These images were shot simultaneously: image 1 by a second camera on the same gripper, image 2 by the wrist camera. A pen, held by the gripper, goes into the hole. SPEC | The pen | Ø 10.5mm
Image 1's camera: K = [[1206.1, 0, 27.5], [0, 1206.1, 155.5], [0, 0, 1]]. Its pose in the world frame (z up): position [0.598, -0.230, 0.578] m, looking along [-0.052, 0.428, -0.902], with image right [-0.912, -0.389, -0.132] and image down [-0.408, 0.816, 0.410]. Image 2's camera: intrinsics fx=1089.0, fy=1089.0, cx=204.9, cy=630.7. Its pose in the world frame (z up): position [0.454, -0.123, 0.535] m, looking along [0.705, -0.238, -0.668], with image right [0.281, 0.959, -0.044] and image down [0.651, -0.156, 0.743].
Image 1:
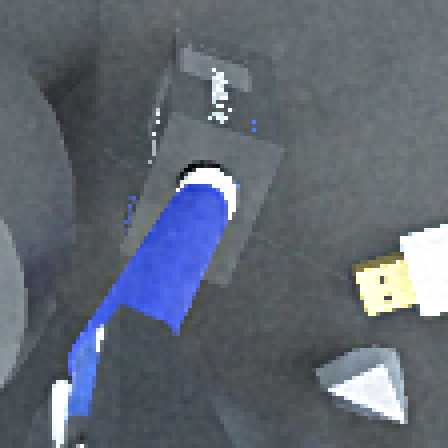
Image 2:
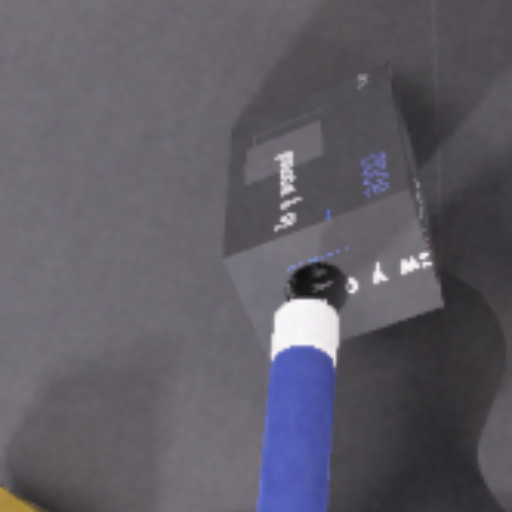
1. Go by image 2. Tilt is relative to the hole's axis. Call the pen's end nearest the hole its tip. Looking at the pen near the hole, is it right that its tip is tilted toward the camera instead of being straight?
Yes
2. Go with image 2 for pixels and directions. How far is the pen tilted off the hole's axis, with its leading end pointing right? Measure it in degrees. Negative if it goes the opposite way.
5
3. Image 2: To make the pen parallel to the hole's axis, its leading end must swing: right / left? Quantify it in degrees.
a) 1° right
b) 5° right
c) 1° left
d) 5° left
d
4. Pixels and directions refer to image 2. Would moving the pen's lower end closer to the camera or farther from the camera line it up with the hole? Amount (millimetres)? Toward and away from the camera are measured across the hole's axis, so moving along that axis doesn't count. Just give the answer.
0 mm
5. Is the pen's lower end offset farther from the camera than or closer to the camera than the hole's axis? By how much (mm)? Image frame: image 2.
0 mm
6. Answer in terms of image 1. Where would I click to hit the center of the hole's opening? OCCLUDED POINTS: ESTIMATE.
(203, 186)
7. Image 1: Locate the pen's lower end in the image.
(208, 195)
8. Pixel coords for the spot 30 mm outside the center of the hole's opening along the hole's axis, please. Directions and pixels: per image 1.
(203, 263)
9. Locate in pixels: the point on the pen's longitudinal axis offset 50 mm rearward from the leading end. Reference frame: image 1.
(162, 277)
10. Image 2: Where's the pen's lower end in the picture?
(306, 318)
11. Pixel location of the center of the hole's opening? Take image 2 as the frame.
(317, 291)
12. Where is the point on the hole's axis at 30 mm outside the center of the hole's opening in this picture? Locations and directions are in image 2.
(322, 397)
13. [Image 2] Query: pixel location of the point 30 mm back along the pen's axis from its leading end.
(295, 463)
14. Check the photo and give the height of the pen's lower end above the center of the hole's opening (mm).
7 mm
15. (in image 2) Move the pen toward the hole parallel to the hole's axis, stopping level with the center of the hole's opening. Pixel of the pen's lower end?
(306, 294)
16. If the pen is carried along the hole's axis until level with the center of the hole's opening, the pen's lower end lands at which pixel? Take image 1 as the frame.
(208, 178)
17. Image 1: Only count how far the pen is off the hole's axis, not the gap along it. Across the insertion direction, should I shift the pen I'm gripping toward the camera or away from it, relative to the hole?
I should shift it away from the camera.
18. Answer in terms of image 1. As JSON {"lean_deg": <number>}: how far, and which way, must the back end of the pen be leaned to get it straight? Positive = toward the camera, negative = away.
{"lean_deg": -12}
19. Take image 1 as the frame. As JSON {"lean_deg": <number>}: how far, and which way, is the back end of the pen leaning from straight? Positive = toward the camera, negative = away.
{"lean_deg": 12}
